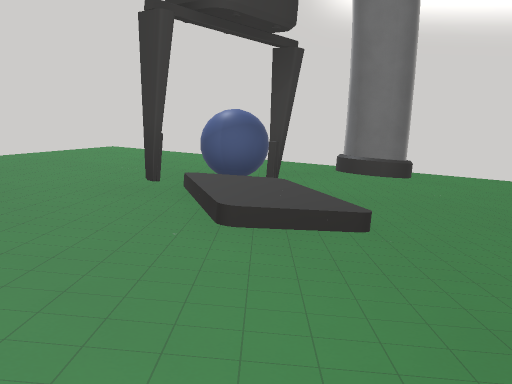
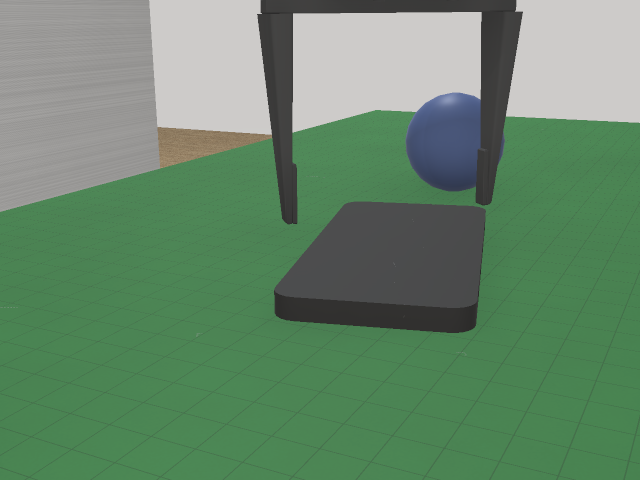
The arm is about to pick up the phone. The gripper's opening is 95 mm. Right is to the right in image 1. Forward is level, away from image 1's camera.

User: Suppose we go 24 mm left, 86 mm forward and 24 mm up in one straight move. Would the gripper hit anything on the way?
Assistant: Yes.
